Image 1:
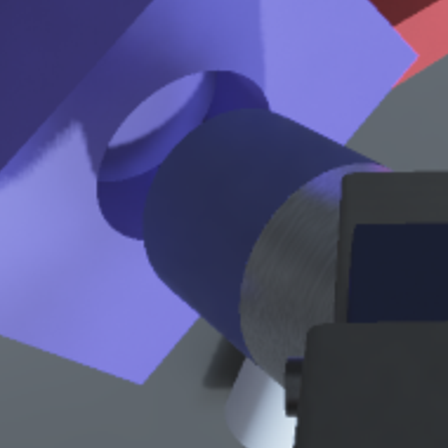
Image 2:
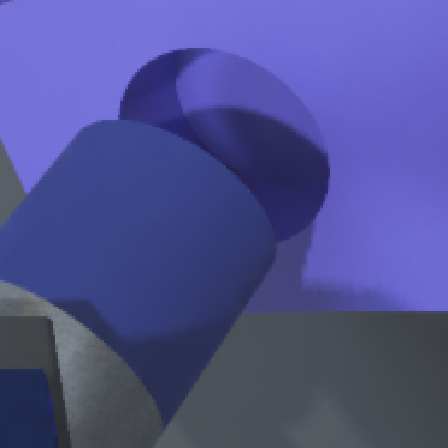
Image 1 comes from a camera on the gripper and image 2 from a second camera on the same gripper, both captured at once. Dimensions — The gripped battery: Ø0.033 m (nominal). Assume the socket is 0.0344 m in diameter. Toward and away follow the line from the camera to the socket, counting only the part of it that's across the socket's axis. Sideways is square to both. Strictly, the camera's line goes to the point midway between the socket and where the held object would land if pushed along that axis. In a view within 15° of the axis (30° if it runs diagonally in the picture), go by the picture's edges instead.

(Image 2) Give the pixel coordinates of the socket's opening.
(217,150)
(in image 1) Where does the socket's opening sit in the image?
(188,157)
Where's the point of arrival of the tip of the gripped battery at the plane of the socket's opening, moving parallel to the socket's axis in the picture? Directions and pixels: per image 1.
(187,155)
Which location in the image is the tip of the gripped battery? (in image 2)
(169,202)
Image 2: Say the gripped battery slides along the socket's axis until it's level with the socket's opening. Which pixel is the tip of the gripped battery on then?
(217,153)
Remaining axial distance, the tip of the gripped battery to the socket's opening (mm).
15.2 mm
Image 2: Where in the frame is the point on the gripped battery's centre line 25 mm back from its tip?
(74,331)
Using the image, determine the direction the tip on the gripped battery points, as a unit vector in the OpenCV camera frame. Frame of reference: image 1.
[-0.61, -0.18, 0.77]
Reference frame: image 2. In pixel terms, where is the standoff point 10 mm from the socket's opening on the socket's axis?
(186,182)
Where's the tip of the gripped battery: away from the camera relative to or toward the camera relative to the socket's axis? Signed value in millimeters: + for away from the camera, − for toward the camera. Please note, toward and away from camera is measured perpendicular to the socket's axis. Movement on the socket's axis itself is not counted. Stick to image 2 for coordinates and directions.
0.3
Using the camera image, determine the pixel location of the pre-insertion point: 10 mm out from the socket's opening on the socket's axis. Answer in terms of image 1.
(219,189)
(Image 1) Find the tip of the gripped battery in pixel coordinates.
(235,205)
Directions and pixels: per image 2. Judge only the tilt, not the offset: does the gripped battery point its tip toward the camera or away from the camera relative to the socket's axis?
toward
